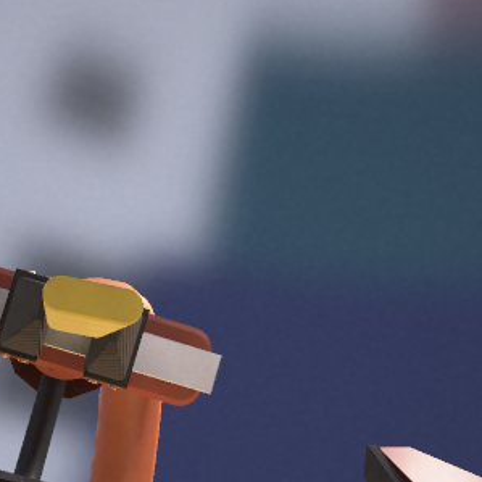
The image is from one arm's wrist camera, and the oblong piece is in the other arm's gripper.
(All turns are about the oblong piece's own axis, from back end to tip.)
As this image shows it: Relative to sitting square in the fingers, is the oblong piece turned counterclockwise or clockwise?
Counterclockwise
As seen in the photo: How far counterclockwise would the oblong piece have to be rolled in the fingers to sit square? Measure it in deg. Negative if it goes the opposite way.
-6
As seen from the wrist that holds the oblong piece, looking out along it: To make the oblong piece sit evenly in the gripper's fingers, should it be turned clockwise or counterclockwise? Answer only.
Counterclockwise
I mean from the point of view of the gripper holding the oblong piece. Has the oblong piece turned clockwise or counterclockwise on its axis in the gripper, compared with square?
Clockwise
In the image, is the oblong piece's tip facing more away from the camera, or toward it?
Toward
